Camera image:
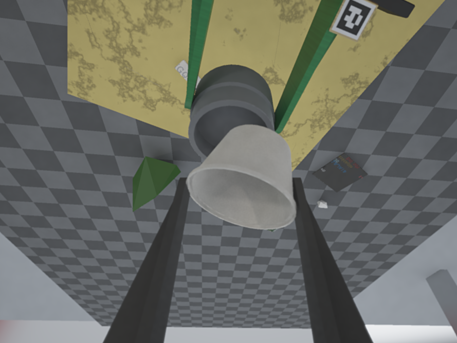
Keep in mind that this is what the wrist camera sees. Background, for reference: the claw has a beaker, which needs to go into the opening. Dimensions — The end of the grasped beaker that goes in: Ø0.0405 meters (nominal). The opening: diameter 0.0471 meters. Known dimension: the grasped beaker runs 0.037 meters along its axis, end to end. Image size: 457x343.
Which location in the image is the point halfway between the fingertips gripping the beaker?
[240, 180]
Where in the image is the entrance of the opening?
[231, 138]
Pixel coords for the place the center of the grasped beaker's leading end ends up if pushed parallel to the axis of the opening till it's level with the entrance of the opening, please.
[256, 139]
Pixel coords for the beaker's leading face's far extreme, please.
[256, 170]
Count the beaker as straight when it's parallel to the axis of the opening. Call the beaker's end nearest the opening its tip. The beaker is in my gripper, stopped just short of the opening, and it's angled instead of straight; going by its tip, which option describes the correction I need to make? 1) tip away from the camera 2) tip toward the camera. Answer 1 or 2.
1
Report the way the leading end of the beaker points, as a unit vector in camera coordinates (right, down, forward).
[0.28, -0.79, 0.55]
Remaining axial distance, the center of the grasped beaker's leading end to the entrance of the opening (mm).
10.5 mm
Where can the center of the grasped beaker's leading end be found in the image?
[257, 150]
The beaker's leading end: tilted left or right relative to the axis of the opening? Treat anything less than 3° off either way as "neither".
Right
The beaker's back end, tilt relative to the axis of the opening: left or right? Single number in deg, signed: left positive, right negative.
16
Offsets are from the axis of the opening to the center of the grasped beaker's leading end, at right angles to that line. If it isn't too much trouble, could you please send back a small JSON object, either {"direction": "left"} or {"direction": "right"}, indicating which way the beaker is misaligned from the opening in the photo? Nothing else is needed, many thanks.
{"direction": "right"}
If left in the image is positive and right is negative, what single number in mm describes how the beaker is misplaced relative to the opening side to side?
-15.6 mm
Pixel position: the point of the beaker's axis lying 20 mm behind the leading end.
[248, 176]
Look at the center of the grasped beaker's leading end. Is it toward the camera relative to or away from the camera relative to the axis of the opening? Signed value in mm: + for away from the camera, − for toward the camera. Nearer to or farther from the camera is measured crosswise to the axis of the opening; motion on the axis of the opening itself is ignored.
0.3
